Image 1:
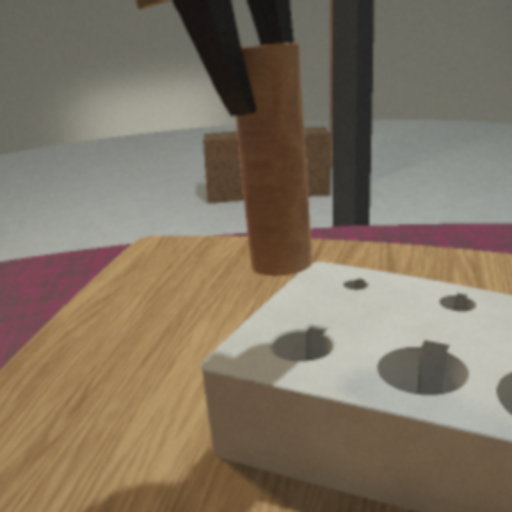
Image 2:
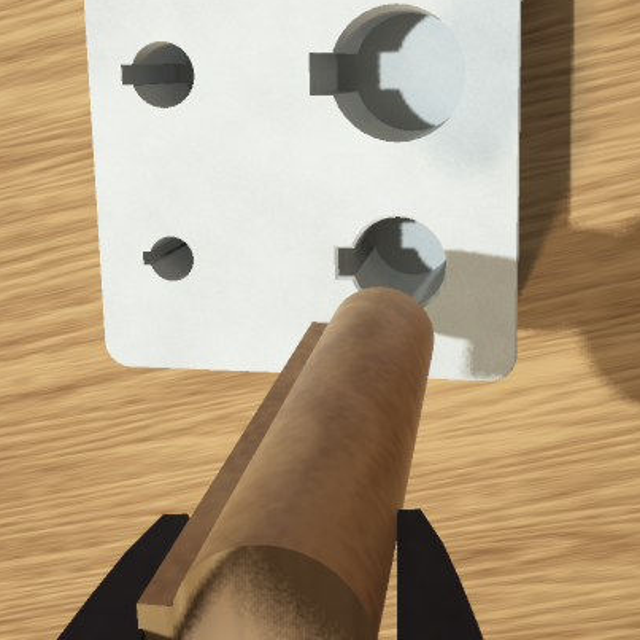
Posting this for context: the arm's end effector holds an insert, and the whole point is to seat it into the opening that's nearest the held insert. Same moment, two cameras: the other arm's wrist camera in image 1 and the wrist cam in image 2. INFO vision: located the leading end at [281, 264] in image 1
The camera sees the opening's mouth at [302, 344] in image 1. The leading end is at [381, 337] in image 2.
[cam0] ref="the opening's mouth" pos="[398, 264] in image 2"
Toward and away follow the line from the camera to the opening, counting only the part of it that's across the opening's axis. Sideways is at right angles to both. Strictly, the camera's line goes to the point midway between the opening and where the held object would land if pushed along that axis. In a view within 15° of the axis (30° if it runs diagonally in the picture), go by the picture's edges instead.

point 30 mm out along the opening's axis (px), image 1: [300, 280]
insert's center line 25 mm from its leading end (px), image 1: [276, 205]
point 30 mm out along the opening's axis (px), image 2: [382, 296]
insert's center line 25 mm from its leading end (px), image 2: [362, 388]
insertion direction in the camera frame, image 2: [0.11, -0.13, 0.99]
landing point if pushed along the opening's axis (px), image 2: [401, 291]
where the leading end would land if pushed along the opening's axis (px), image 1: [285, 341]

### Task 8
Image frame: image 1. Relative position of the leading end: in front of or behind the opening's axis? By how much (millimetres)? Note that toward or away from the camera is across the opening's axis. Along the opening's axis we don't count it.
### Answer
2.7 mm behind

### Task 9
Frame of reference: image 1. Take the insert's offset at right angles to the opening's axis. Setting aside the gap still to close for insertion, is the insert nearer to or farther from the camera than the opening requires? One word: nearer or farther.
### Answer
farther

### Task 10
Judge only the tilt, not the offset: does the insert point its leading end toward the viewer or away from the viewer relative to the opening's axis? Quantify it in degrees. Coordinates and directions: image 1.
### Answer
1 degree toward

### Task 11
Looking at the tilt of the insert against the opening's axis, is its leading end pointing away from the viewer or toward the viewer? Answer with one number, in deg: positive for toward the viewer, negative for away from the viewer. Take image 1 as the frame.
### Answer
1

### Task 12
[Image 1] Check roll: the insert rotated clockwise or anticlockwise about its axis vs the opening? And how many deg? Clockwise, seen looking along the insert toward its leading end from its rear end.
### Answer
1 degree clockwise

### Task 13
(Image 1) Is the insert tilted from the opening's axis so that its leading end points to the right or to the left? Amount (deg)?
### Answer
3 degrees right

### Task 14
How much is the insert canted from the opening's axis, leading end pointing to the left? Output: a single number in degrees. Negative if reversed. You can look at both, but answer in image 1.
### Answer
-3

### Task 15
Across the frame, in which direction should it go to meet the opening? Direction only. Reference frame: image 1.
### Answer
right

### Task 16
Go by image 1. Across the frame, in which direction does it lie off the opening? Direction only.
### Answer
left

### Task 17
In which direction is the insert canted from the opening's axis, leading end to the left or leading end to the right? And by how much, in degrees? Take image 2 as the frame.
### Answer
1 degree left
